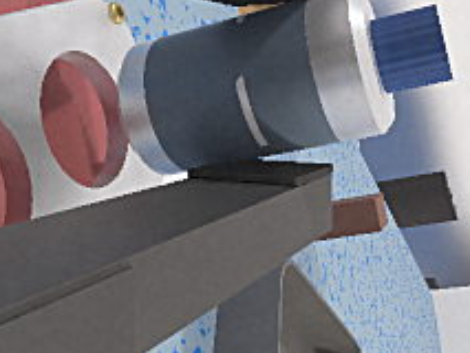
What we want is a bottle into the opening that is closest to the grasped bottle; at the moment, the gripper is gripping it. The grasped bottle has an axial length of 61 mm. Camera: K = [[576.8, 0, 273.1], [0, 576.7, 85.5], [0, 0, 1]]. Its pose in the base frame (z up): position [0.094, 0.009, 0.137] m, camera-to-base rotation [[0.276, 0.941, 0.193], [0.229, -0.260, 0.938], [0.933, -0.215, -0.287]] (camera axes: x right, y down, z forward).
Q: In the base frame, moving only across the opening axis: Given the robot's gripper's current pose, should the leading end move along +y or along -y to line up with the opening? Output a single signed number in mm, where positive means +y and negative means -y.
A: -2.5
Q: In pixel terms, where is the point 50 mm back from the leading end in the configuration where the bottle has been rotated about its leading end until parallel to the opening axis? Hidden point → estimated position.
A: (384, 55)
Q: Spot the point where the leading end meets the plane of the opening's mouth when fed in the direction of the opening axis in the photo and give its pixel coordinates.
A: (97, 122)
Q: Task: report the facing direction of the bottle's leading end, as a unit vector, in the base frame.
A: [0.00, 0.00, -1.00]
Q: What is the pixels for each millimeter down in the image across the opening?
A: 4.7
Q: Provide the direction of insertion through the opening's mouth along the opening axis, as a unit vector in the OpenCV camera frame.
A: [-0.93, 0.22, 0.29]
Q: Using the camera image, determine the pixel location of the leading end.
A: (149, 110)
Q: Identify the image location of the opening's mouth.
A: (89, 118)
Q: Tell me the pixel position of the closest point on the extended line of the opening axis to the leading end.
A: (141, 106)
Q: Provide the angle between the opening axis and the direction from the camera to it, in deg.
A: 55°
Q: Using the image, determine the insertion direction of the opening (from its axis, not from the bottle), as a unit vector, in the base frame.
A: [0.00, 0.00, -1.00]
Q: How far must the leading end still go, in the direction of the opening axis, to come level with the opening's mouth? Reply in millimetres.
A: 12.9 mm
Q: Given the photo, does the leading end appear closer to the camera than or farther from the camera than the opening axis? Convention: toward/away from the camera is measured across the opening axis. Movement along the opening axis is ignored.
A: farther
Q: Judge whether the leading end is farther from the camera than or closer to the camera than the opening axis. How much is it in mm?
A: farther, 2.8 mm
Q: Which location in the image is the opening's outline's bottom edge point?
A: (105, 186)
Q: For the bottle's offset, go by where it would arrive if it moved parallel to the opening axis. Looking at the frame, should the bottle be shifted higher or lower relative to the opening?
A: Higher
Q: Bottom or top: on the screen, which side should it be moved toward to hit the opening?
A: top
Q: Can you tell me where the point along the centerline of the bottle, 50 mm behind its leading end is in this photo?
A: (384, 55)
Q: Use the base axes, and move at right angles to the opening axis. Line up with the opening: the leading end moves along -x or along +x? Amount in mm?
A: -x, 1.8 mm
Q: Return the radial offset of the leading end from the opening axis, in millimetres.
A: 3.1 mm
